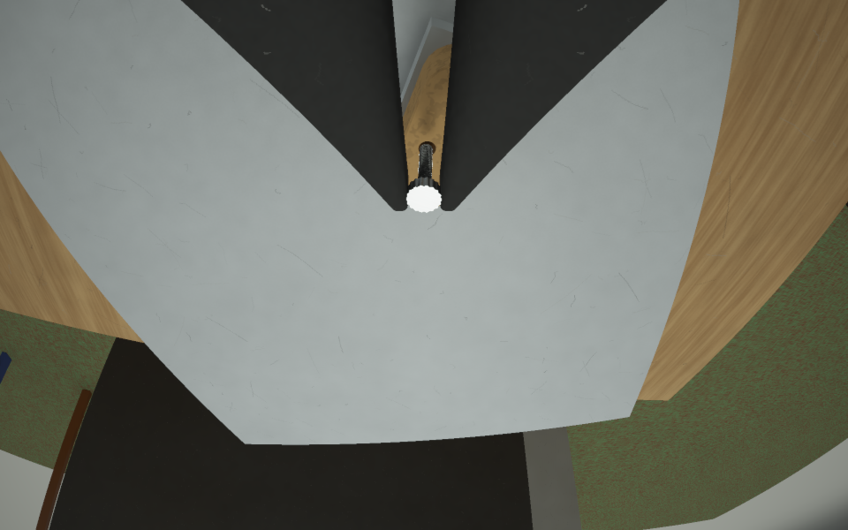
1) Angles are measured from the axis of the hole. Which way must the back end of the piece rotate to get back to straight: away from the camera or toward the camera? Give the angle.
Toward the camera, 3.5°
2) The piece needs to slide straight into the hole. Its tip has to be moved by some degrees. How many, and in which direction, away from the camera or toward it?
3.5 degrees, away from the camera.
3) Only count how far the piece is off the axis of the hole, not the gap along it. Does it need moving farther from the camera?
Yes.
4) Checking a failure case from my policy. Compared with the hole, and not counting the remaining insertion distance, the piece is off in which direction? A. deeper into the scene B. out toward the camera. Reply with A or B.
B
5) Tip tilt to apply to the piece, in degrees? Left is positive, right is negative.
+1.7°
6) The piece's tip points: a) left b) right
b
